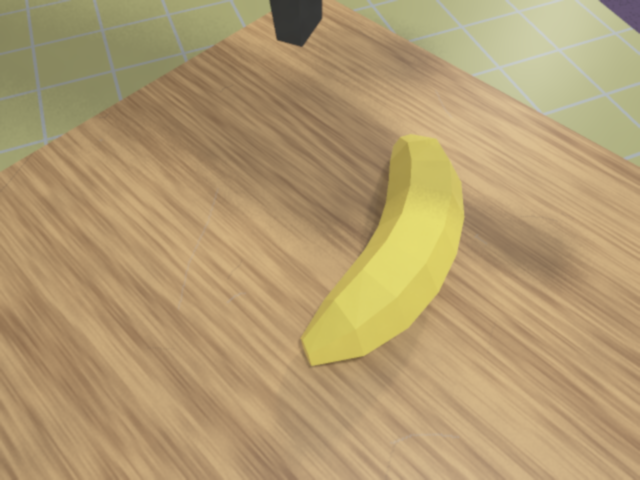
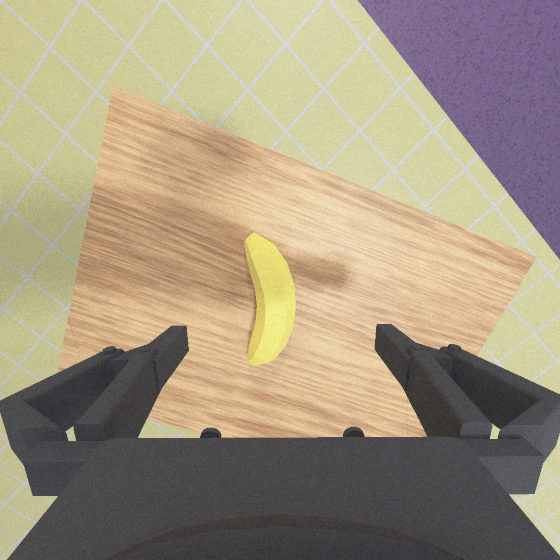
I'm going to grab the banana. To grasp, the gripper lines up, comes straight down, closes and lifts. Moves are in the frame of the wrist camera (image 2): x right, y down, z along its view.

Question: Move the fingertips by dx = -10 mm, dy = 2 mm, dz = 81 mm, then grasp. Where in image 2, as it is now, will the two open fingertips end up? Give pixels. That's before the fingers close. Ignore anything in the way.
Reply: (210, 318) and (328, 318)

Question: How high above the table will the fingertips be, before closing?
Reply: 11 mm

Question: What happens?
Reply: It's held firmly, and lifts cleanly.
